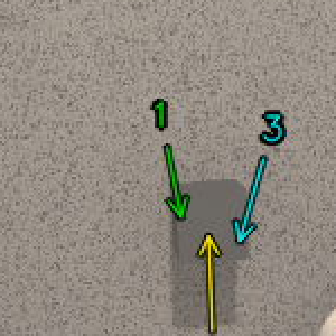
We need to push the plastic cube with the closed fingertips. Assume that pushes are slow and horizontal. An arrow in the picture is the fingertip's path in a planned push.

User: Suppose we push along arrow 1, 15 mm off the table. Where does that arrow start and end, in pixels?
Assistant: From [166, 146] to [180, 216]

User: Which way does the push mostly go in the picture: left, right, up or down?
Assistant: down

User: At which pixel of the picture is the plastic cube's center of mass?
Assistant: [208, 219]

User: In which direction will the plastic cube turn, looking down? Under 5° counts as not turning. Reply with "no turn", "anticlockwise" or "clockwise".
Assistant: anticlockwise
